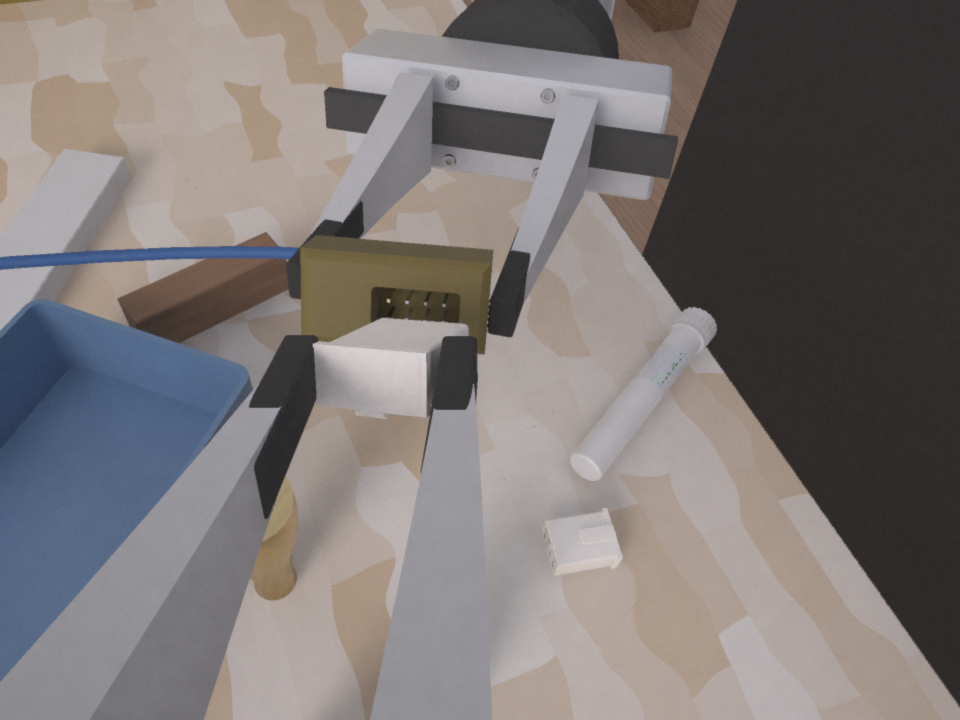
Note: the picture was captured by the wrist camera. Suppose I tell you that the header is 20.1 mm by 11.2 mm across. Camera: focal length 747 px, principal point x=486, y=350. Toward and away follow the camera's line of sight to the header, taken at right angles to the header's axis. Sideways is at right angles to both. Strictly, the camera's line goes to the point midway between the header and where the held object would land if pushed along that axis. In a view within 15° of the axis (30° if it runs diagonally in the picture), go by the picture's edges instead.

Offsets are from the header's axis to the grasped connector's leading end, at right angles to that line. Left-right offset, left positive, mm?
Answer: -4 mm
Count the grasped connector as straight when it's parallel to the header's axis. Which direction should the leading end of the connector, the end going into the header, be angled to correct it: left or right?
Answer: left
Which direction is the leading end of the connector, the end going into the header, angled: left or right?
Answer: right
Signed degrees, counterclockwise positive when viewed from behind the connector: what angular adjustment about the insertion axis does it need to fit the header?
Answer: -5
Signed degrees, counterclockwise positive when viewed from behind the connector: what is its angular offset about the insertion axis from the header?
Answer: +5
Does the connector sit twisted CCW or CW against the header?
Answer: It sits twisted 5° CCW.
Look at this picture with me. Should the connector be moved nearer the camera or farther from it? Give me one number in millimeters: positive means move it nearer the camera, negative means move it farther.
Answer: +1 mm
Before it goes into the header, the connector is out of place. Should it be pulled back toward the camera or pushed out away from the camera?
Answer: Pulled back
